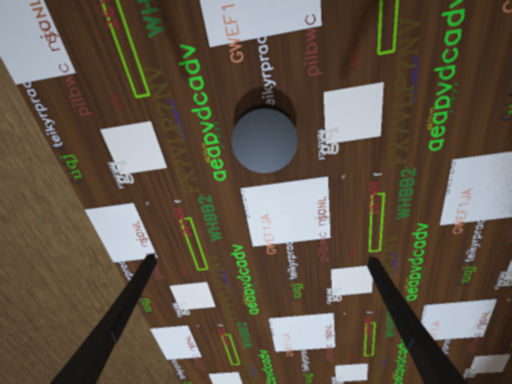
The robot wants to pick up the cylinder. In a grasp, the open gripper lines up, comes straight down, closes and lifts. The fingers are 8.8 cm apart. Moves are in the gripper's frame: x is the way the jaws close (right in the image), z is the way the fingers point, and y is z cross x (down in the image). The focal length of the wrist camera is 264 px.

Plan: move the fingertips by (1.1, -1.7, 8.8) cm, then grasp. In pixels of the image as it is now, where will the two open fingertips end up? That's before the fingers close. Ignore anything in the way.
(213, 150) and (343, 151)

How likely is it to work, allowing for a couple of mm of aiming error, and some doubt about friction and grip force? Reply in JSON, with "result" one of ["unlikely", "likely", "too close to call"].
{"result": "unlikely"}
